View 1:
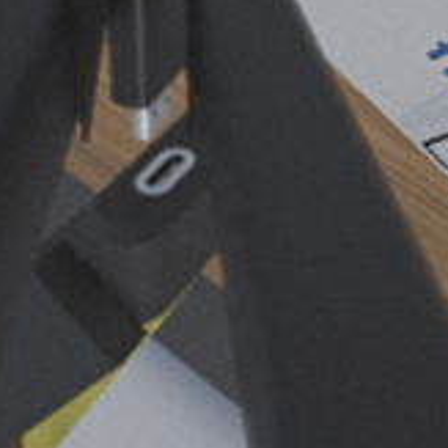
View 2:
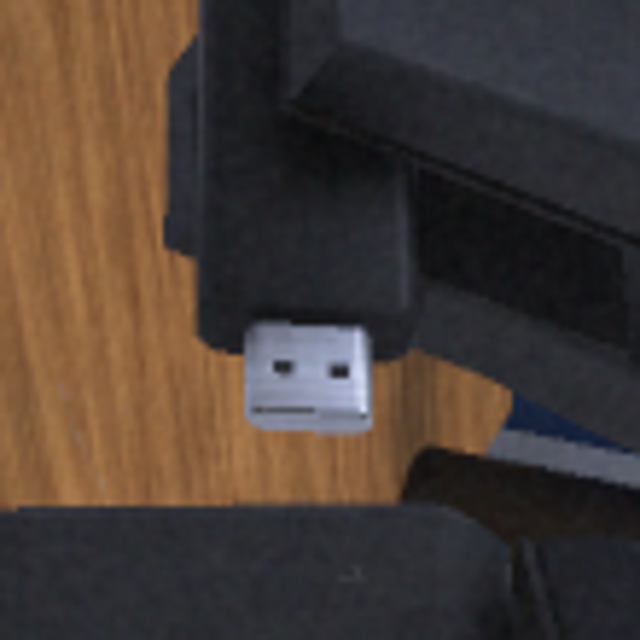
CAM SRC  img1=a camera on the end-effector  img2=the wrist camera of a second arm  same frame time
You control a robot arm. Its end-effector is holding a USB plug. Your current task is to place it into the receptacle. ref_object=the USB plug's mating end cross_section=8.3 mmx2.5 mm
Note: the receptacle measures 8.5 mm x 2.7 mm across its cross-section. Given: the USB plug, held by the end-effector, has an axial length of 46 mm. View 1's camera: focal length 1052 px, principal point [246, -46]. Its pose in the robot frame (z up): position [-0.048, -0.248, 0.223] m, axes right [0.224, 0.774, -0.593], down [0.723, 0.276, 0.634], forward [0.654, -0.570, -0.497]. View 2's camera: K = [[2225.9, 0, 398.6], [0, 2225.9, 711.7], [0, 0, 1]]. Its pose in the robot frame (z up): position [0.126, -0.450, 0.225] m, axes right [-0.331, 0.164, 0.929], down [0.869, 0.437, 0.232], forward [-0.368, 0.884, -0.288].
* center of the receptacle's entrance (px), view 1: [165, 170]
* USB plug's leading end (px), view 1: [153, 125]
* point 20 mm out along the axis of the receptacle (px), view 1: [162, 47]
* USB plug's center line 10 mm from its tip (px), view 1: [151, 61]
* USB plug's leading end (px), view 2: [309, 422]
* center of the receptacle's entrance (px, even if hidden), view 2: [272, 547]
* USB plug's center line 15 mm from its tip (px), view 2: [306, 236]
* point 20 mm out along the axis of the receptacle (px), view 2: [270, 288]
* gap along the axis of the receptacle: 9.1 mm
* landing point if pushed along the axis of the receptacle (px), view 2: [312, 544]
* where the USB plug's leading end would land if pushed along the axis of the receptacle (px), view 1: [155, 179]

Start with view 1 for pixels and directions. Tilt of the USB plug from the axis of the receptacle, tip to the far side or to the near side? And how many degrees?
0°

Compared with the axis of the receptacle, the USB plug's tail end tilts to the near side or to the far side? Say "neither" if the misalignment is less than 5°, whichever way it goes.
neither

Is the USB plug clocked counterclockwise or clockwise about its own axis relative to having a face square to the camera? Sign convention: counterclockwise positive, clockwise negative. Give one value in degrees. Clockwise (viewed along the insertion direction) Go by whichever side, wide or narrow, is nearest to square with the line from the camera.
-27

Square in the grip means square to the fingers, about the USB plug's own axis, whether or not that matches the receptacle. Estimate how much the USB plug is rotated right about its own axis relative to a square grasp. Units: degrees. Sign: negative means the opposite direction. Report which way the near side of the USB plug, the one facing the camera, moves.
-24

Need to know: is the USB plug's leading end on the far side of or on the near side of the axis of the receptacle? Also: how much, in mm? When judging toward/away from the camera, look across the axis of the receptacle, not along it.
1.9 mm to the near side

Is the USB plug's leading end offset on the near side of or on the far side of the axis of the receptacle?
near side

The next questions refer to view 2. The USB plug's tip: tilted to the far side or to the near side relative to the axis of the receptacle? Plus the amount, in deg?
0°
